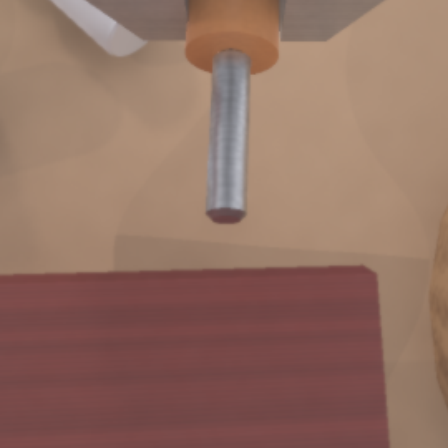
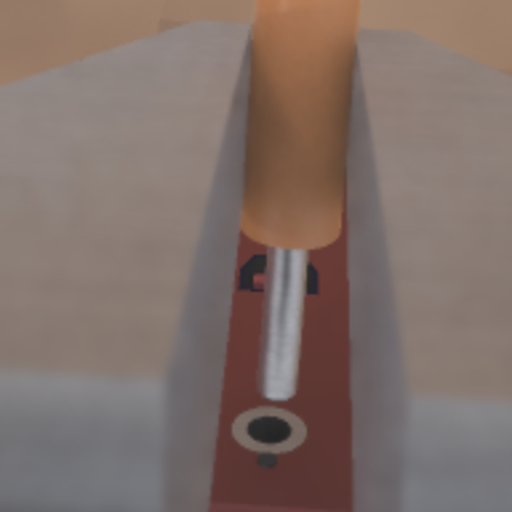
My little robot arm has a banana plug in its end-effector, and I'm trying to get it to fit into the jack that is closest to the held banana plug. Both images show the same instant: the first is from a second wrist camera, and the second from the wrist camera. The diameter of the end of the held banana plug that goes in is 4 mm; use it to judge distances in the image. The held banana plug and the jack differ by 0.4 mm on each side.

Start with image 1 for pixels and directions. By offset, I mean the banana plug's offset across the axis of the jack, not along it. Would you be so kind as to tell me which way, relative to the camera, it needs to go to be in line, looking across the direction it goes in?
Away from the camera
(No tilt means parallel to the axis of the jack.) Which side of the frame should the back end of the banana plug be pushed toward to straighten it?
Left
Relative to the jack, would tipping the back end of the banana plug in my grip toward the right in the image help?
No
